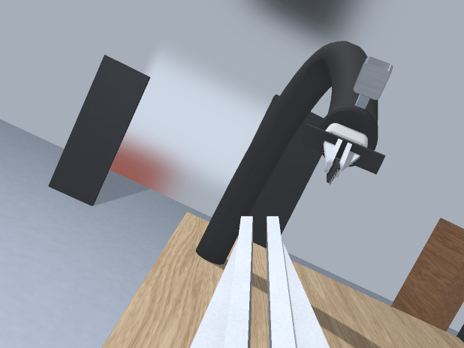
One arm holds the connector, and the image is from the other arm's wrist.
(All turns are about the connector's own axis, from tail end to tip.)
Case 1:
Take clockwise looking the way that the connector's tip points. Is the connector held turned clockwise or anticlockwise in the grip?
anticlockwise

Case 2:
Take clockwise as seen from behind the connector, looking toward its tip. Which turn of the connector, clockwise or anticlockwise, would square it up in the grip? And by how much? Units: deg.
clockwise, 9°

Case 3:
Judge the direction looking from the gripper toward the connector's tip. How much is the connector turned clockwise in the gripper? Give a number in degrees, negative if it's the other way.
-9
